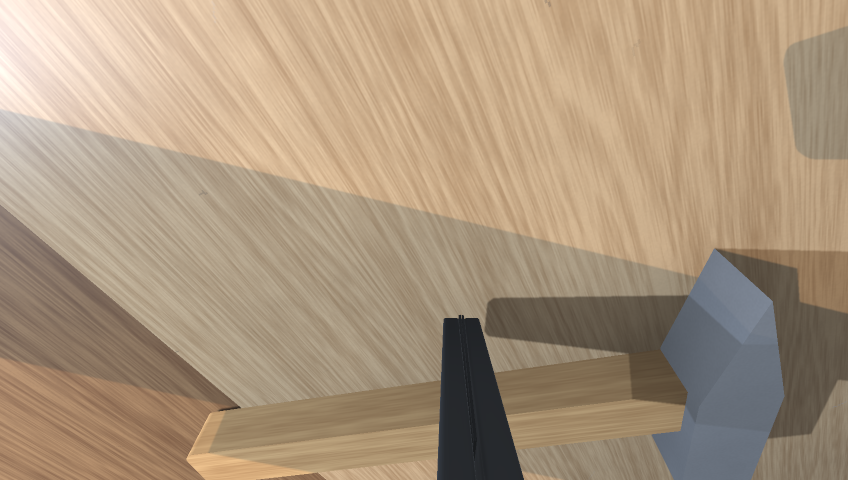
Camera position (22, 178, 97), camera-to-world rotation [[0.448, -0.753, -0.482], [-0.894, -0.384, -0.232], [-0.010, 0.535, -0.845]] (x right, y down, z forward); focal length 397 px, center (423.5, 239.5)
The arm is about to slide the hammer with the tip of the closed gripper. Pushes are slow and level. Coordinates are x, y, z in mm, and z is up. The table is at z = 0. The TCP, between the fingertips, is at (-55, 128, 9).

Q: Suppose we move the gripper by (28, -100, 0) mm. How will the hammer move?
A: It slides, and turns clockwise by about 25° (seen from above).
